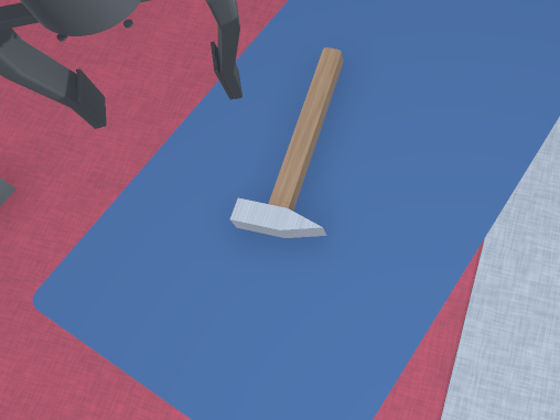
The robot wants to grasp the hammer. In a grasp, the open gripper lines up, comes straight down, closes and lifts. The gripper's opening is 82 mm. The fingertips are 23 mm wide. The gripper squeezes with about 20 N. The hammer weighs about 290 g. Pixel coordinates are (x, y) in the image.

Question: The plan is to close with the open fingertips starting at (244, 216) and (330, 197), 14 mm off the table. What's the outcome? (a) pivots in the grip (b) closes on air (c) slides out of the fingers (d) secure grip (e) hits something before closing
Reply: e
